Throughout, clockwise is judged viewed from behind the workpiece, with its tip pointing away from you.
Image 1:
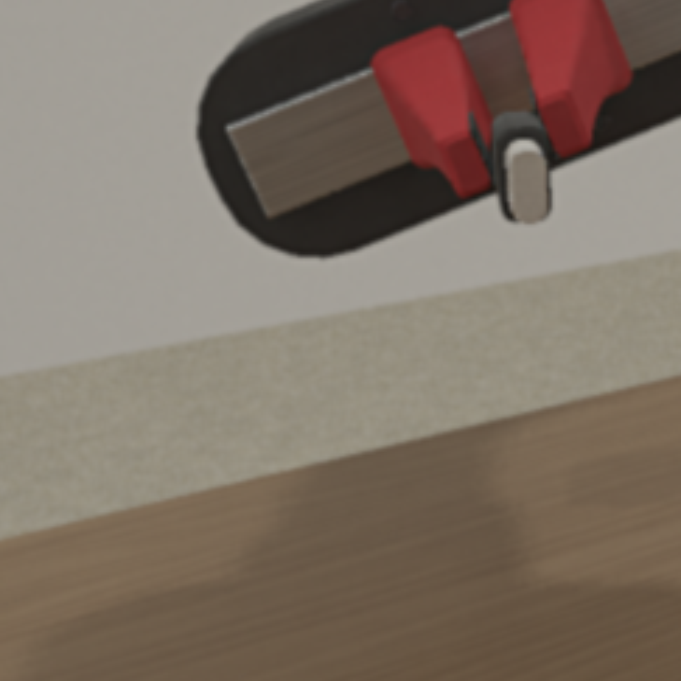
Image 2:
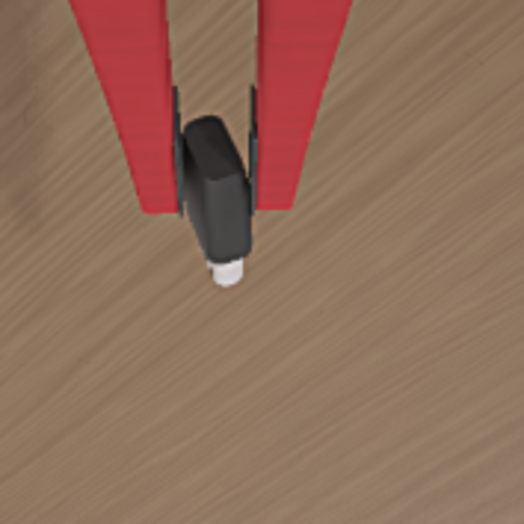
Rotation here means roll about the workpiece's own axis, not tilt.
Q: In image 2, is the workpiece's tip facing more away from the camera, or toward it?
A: away

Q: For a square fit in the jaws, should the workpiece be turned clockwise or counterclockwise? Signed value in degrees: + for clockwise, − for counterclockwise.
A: +19

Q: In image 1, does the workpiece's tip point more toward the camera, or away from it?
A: toward

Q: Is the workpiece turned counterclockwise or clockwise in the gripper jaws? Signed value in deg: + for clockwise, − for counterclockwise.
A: -19
